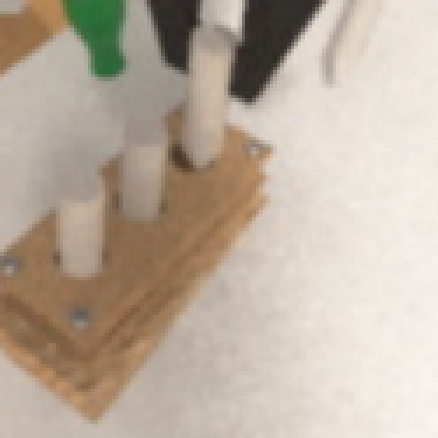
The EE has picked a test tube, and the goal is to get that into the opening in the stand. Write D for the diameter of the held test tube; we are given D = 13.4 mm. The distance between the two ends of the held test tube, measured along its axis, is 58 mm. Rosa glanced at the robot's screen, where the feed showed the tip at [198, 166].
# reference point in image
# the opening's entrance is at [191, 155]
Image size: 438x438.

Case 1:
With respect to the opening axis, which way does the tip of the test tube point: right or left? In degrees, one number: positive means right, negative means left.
1
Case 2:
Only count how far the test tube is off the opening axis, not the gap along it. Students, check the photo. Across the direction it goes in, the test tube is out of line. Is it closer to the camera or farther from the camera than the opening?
Closer
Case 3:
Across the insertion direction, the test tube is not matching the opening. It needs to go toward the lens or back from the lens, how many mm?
Back from the lens, 4.9 mm.
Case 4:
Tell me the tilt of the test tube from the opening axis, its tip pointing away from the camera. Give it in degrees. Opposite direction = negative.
6
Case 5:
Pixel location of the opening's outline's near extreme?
[189, 172]
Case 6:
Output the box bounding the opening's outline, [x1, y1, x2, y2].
[168, 139, 214, 172]
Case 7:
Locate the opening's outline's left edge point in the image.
[169, 152]
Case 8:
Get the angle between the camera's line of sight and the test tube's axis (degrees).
39°
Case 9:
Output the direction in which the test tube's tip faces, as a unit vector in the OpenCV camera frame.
[-0.12, 0.60, 0.79]
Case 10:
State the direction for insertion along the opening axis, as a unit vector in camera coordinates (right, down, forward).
[-0.15, 0.67, 0.72]
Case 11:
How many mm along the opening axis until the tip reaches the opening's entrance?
0.3 mm
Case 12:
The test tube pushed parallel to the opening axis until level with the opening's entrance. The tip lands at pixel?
[198, 166]
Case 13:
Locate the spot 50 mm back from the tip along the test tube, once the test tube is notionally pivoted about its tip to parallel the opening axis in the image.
[217, 49]
